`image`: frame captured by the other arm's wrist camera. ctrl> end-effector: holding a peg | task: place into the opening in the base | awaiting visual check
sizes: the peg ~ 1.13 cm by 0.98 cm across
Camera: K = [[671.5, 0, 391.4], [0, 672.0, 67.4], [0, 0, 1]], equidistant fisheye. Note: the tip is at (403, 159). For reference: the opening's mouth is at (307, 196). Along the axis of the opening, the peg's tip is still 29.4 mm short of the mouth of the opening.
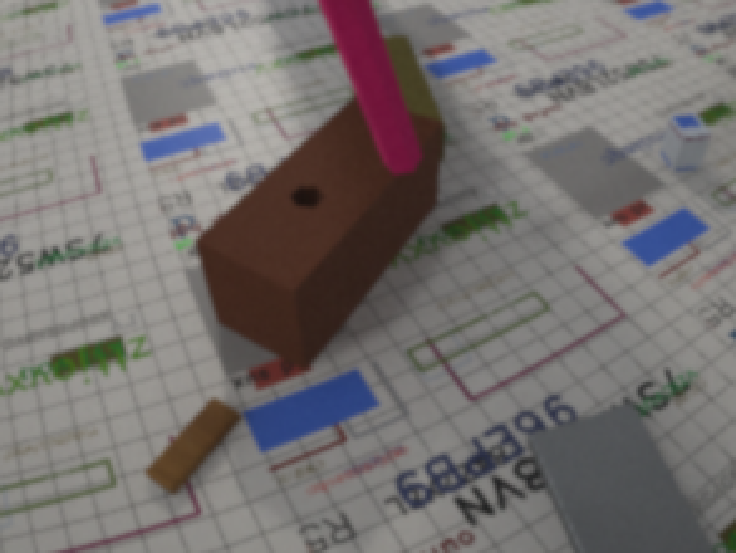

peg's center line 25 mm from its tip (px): (382, 104)
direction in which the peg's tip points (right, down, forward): [0.22, 0.66, 0.71]
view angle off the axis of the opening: 48°
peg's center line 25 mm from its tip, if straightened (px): (404, 85)
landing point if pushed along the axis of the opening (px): (401, 232)
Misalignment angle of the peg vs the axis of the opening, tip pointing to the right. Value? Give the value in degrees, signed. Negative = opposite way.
14
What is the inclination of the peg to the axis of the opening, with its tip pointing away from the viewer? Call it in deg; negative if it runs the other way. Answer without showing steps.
15
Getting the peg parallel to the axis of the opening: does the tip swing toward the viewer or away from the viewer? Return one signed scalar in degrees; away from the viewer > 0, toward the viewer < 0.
-15
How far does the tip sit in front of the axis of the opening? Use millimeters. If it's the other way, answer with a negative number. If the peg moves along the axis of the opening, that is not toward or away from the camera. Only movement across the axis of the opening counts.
18.8
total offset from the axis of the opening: 35.4 mm
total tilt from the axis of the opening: 21°
